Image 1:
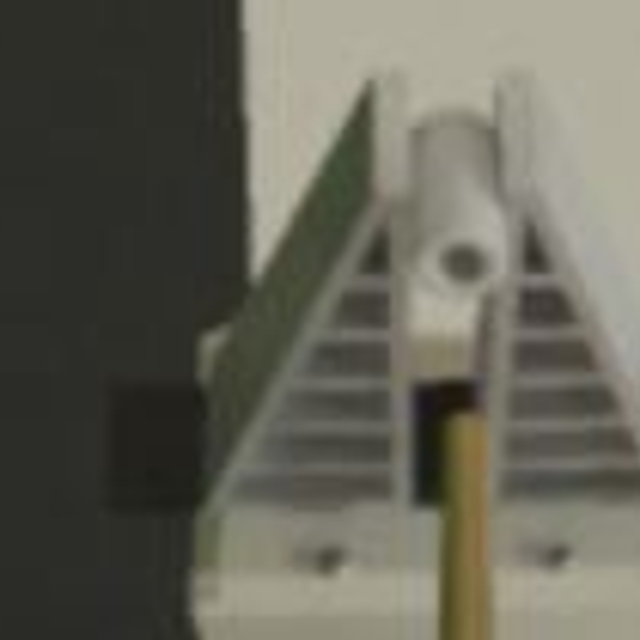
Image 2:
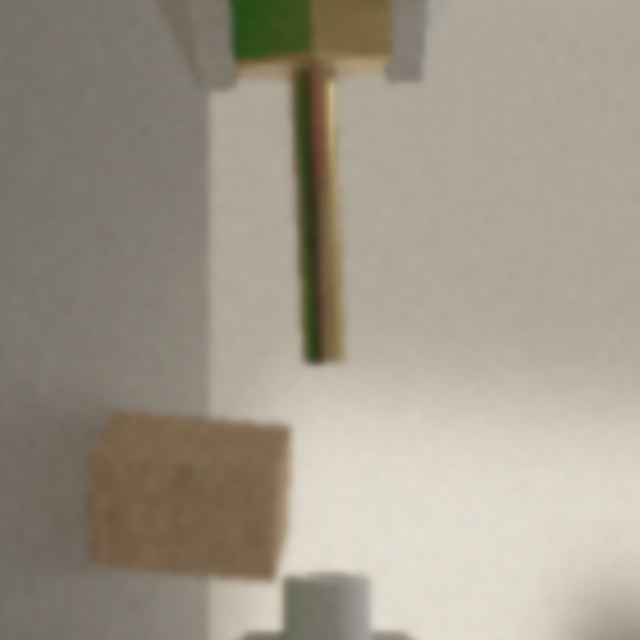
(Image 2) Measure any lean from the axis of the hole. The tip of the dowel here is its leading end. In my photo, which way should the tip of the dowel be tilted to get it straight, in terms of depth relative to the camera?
Toward the camera
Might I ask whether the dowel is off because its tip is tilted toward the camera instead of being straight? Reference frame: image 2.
No
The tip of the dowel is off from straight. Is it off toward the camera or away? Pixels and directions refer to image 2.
away
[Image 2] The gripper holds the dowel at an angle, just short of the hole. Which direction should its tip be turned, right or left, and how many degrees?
Left, 2 degrees
